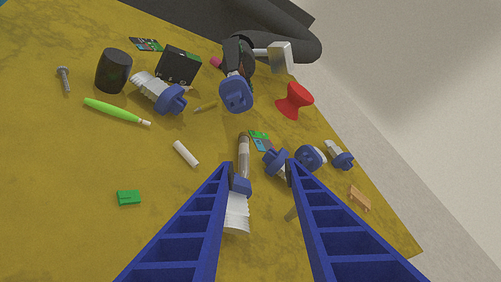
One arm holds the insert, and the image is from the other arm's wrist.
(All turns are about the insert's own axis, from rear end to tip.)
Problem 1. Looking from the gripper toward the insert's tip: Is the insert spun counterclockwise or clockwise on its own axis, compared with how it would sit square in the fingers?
clockwise
